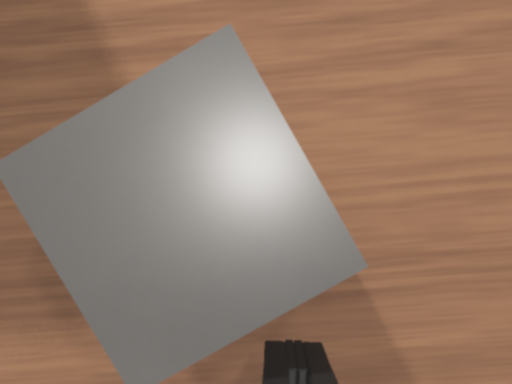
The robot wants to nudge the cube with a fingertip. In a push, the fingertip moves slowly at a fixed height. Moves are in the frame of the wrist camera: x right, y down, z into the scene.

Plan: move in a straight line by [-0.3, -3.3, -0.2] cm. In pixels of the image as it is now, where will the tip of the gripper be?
[283, 239]

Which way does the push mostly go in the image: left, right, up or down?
up

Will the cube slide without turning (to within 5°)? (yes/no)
no
